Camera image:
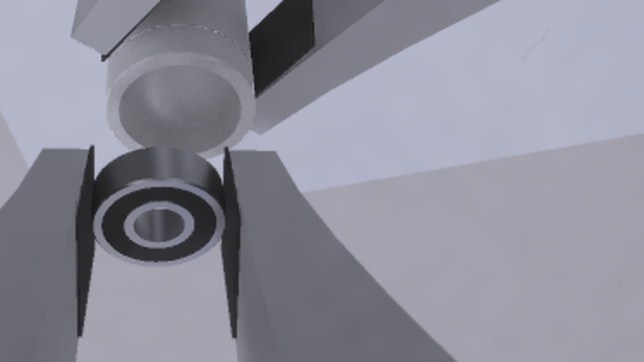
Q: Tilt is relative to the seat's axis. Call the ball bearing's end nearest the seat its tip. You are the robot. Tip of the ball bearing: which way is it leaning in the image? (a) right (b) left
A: b

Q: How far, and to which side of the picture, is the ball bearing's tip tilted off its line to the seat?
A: 2° to the left

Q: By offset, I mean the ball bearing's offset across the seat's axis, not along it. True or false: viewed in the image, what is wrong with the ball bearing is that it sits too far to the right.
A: False
